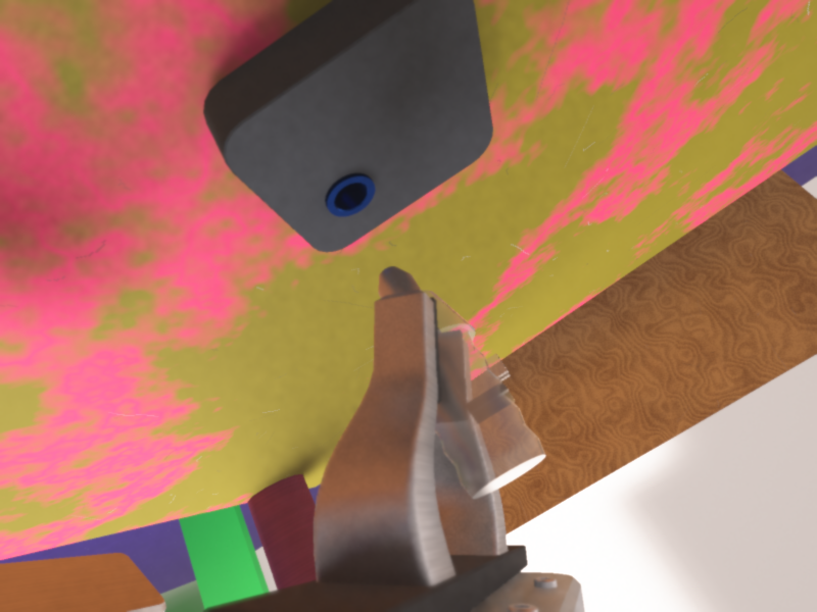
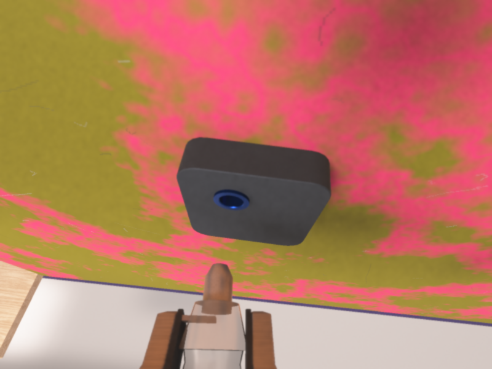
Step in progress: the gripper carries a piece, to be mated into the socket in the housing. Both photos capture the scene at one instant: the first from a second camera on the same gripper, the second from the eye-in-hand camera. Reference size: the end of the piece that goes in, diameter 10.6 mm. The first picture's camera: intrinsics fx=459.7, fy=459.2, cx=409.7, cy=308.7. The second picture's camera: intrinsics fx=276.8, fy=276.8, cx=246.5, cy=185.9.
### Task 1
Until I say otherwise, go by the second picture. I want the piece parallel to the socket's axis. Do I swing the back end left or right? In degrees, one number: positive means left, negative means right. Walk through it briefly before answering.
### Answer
Tip at [220, 265]
30 mm back along its center line: [213, 356]
If it were straight, that would be at [204, 356]
The difference has a component of 8.8 px right
At about 3.04 px/mm, that's 8.8 / 3.04 = 2.9 mm
Its back end leans asin(2.9 / 30) = 6° that way, so its tip points left
Answer: +6

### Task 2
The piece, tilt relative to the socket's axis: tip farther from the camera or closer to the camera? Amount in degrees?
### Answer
Farther, 1°

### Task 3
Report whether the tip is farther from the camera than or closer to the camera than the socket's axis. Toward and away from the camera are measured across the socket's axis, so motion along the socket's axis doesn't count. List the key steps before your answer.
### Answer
The second picture: tip at [220, 265], socket at [231, 201]
The first picture: tip at [388, 273], socket at [351, 197]
Let g be the gap along the axis, d the offset away from the second picture's camera, and s the offset to the right in the second picture
s ≈ -0.1 mm
In the second picture it looks 24.9 mm out along the axis: 0.89 g + 0.46 d = 24.9
In the first picture it looks -2.6 mm across the axis (right is positive): 1.0 d + 0.04 s = -2.6
Solving: g = 29.3 mm, d = -2.6 mm
Answer: Closer

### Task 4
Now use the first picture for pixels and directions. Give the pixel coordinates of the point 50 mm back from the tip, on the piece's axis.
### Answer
[480, 429]

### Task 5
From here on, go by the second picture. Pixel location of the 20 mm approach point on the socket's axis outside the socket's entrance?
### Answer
[223, 244]

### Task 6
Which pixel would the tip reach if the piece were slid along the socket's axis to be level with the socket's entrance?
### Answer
[231, 199]

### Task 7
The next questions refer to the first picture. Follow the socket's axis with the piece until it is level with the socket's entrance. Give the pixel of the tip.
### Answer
[344, 201]
